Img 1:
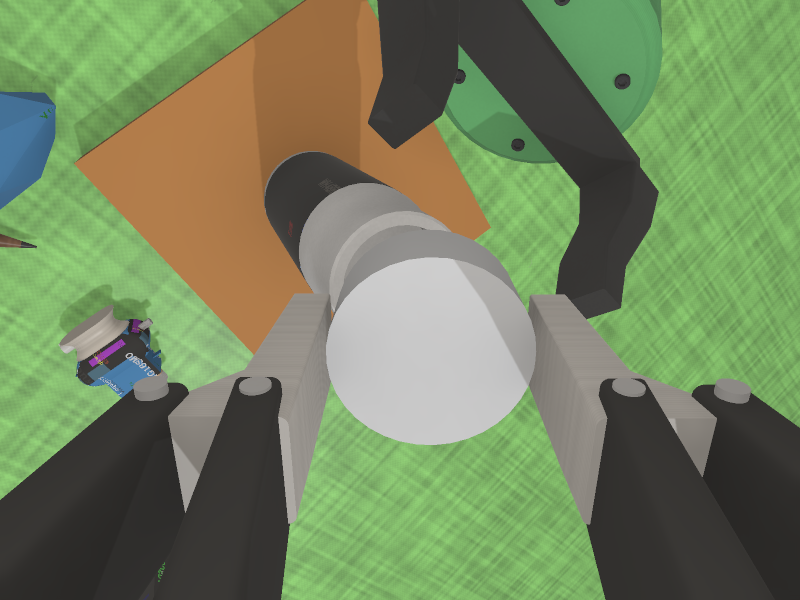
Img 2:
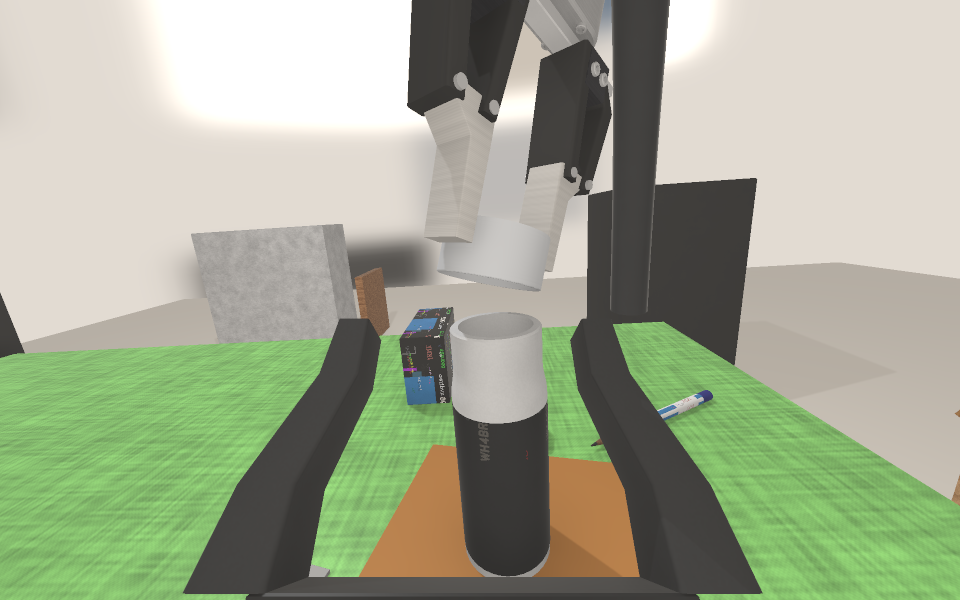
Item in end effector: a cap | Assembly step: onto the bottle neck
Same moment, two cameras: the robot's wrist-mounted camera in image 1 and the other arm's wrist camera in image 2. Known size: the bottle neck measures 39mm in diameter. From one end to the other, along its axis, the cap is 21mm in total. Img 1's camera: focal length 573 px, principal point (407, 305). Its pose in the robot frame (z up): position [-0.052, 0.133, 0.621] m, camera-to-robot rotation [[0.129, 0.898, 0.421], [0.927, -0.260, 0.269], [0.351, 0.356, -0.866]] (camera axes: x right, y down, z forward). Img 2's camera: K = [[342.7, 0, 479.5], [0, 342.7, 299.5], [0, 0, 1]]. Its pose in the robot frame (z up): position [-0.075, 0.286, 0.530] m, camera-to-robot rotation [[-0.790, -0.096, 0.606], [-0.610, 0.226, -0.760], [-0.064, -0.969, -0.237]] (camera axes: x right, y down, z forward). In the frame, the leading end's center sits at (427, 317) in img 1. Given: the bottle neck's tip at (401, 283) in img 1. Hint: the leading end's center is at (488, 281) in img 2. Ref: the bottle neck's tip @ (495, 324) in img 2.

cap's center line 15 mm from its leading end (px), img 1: (429, 344)
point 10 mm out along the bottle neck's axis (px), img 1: (414, 296)
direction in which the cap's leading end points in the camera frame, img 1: [0.00, -0.38, 0.92]
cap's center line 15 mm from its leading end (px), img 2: (495, 246)
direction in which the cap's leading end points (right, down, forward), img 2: [-0.19, 0.98, -0.01]
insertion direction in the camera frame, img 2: [0.06, 0.97, 0.24]
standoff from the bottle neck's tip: 18.3 mm
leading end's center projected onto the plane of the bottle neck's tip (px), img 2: (490, 323)
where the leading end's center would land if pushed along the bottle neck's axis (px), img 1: (401, 291)

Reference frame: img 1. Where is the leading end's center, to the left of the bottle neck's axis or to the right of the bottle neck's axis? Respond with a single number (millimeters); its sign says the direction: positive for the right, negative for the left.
0.2

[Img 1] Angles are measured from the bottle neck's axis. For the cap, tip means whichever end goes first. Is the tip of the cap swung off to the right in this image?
Yes.

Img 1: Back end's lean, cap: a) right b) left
b

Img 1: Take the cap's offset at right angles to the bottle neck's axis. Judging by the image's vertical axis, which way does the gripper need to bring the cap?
Up

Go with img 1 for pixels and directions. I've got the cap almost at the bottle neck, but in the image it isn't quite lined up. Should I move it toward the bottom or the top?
top
